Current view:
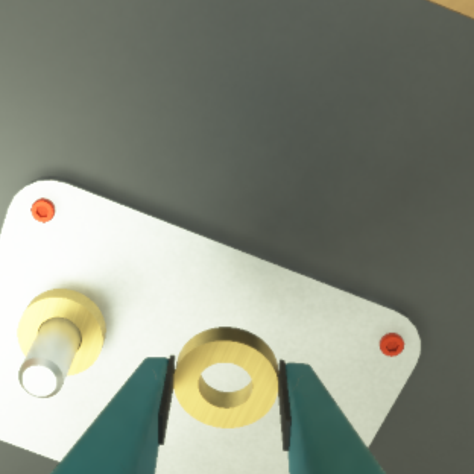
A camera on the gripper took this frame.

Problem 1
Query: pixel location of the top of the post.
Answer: x=39, y=381
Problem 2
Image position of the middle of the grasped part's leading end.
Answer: x=227, y=369
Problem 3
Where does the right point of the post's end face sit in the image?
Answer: x=55, y=385
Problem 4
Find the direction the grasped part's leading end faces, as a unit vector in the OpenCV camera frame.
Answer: [0.14, -0.52, 0.85]
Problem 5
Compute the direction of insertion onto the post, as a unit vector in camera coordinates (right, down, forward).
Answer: [0.12, -0.44, 0.89]
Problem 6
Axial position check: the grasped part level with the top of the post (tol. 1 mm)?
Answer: no
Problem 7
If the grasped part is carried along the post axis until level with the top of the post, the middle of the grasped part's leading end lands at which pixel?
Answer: x=227, y=358
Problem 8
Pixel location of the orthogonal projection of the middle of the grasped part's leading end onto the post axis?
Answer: x=34, y=392
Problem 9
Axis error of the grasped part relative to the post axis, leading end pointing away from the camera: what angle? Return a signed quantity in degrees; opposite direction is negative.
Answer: -5
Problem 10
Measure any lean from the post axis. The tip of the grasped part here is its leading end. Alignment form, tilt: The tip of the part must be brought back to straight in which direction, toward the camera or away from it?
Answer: The tip must be brought back 5° away from the camera.
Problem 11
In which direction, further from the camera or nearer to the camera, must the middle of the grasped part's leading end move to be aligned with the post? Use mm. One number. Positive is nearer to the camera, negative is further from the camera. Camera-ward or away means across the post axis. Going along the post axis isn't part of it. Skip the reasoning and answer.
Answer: -12
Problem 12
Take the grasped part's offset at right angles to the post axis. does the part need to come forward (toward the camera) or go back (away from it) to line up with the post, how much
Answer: back, 12 mm
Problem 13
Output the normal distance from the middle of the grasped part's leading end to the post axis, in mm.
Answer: 29
